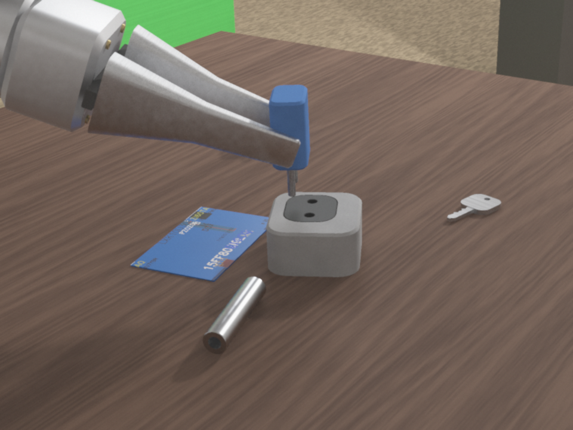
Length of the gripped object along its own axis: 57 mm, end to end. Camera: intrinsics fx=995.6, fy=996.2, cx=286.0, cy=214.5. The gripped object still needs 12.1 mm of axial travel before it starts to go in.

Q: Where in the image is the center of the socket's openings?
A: [310, 208]

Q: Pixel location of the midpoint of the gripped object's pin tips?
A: [293, 188]

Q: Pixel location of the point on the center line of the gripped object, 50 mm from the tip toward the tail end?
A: [288, 105]

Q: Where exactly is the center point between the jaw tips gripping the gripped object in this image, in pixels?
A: [298, 142]

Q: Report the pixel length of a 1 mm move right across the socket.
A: 1.7

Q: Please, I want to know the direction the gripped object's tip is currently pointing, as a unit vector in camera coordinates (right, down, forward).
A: [0.05, 0.90, 0.42]

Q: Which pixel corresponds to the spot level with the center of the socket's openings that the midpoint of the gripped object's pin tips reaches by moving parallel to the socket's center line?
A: [293, 208]

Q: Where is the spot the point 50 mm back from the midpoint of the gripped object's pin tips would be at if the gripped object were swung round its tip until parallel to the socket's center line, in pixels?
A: [290, 105]

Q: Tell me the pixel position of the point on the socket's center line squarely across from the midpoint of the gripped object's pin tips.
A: [310, 188]

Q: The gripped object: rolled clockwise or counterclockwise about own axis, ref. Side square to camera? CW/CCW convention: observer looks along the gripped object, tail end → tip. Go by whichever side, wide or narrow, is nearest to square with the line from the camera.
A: Clockwise

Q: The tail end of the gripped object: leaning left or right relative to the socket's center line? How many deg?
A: Left, 1 degree
